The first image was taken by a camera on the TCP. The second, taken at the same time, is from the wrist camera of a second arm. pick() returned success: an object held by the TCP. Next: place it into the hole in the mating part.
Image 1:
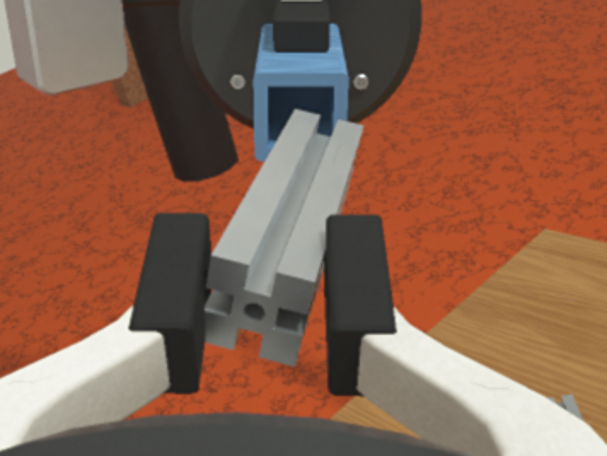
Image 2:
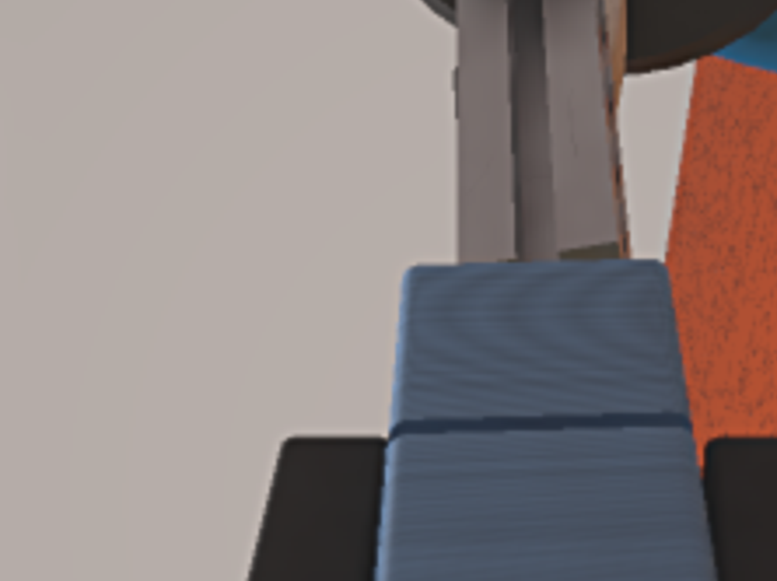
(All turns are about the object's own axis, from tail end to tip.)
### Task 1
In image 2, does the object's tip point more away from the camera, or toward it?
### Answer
toward

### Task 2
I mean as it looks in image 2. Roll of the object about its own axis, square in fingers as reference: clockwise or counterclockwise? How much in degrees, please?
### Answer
counterclockwise, 10°

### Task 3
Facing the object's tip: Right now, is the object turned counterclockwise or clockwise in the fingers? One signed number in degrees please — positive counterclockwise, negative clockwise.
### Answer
10

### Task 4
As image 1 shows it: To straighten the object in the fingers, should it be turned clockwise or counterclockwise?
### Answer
counterclockwise

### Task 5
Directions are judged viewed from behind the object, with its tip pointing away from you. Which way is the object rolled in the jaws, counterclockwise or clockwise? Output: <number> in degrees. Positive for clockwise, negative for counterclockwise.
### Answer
10
